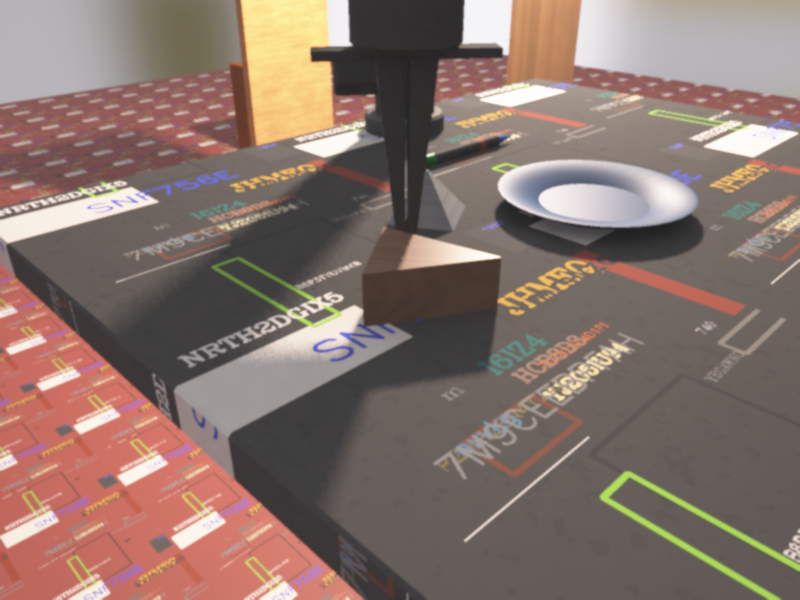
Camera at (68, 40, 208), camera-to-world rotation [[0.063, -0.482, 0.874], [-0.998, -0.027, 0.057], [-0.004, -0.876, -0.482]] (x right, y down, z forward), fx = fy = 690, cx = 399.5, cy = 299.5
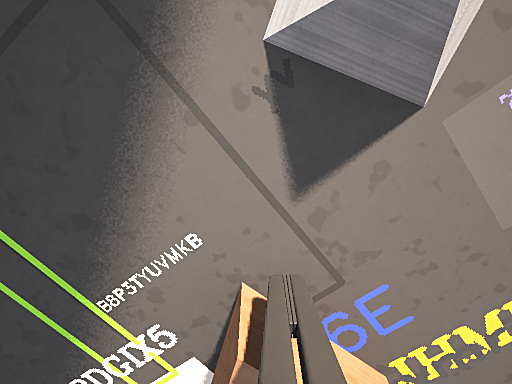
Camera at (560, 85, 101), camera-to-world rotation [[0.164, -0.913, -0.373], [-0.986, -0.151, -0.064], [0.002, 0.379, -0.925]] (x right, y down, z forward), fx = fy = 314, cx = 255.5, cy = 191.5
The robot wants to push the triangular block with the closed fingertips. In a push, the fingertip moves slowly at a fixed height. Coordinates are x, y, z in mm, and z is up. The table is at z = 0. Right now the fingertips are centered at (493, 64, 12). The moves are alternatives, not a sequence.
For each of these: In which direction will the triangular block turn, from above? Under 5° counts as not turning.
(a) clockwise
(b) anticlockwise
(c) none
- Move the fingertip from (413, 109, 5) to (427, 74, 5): b
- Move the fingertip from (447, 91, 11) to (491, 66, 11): a
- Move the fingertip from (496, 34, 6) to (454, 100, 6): b
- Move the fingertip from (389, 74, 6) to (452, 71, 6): a
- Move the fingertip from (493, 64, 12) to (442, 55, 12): b
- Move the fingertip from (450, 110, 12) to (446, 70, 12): c
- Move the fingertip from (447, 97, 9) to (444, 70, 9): c
